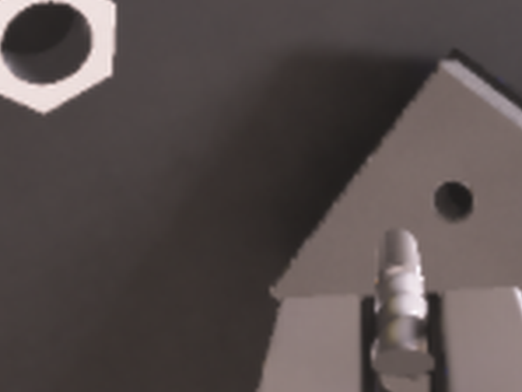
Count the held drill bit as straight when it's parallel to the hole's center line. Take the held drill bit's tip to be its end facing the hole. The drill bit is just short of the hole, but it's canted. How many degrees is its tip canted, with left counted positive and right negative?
+10°
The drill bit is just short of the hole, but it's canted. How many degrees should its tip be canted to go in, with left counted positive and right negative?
-10°
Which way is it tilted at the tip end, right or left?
left
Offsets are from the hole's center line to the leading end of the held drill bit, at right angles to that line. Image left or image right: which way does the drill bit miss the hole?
Image left
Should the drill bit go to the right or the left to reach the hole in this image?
The right
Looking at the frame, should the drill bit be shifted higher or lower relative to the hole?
Higher
